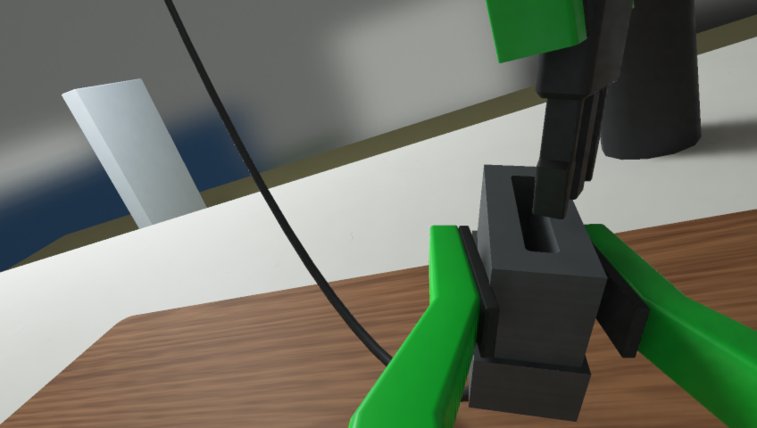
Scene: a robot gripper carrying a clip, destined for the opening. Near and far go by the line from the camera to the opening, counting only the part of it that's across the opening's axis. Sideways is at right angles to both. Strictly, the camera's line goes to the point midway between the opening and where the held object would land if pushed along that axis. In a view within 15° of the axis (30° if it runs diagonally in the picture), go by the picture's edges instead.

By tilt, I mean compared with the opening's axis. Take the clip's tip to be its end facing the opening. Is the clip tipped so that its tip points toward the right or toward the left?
Its tip points toward the right.
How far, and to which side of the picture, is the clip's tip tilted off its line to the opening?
2° to the right
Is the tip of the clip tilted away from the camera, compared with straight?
No
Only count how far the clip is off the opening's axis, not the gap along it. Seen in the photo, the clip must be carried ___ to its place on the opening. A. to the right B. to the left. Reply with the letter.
B
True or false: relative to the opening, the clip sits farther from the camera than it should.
False
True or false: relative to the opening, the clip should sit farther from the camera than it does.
True
